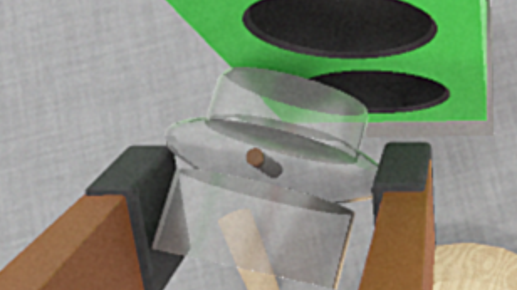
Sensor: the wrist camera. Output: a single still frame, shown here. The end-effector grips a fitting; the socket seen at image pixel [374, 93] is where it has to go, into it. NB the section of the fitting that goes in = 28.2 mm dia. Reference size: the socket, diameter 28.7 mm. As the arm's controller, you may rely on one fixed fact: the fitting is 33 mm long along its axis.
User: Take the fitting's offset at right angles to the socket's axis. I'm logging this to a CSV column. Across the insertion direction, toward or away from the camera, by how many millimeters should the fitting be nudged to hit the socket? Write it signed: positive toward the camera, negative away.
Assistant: -8.7

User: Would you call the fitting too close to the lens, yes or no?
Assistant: Yes

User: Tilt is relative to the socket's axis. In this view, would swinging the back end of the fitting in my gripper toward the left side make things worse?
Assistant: Yes

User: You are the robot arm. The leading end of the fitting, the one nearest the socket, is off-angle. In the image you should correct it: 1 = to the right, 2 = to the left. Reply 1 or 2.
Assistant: 2

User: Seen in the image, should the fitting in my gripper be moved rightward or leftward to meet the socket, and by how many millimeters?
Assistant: Rightward, 14.9 mm

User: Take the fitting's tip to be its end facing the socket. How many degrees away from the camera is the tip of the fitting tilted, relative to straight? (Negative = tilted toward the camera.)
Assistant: -3.6°
